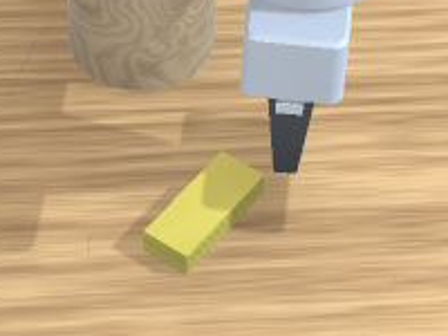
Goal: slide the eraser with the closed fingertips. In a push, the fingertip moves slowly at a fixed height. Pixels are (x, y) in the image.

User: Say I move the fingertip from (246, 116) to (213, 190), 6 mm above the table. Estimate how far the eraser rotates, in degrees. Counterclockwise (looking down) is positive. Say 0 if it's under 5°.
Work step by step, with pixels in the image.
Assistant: In the image, it goes mostly down.
The center of mass is at (204, 212).
The push's line passes through the center of mass.
Pushing down, through the center of mass, slides it with almost no turn.
Answer: 0
